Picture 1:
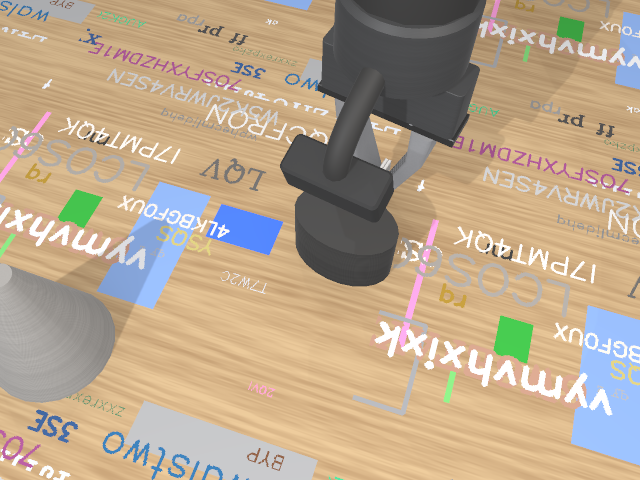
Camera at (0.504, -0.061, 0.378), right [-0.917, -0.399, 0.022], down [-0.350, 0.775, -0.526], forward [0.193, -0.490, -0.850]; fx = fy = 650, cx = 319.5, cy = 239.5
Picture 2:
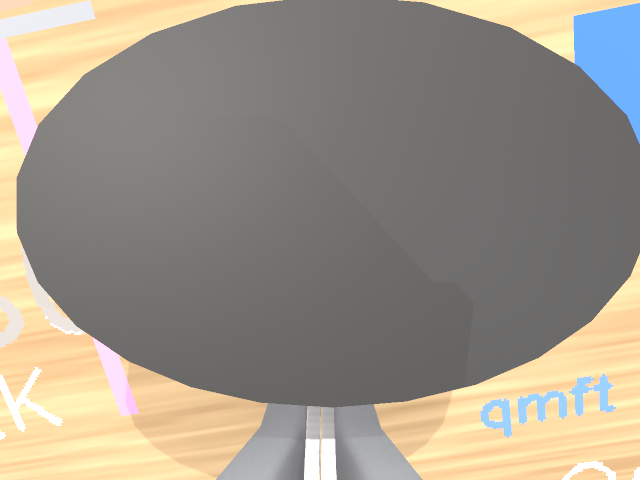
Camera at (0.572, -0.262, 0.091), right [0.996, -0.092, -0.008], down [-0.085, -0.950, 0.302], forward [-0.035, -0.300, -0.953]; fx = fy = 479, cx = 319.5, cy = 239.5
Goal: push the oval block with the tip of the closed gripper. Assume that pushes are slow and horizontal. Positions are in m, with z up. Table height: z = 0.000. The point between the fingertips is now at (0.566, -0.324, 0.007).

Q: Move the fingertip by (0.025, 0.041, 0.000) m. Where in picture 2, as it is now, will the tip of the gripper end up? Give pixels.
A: (437, 200)

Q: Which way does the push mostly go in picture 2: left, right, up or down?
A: up

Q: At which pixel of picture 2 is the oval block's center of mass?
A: (329, 190)

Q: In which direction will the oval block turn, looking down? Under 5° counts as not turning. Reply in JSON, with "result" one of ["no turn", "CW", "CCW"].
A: {"result": "CCW"}

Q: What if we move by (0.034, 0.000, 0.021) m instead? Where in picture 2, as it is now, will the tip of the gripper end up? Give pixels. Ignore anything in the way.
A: (525, 470)
